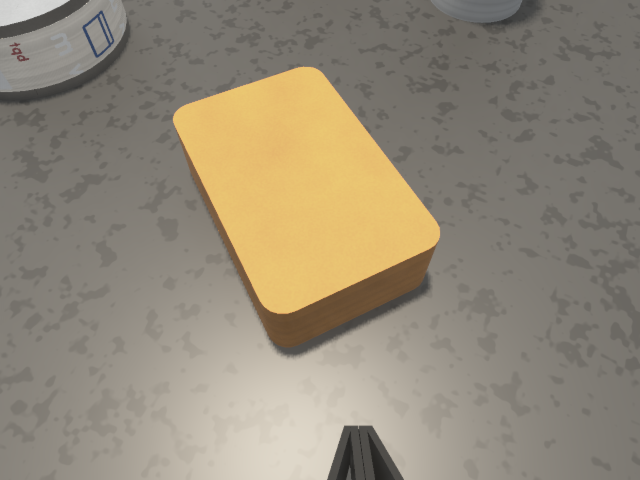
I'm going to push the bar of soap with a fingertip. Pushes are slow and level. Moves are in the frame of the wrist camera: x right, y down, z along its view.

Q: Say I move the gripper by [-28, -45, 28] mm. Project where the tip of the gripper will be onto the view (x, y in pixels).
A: [260, 259]

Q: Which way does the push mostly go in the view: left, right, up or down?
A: up

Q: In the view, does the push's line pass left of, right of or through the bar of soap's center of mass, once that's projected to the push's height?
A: Left of it

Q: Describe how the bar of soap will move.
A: It slides, and turns clockwise by about 15° (seen from above).

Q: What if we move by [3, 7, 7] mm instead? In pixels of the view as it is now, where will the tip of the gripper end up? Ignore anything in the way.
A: [366, 458]
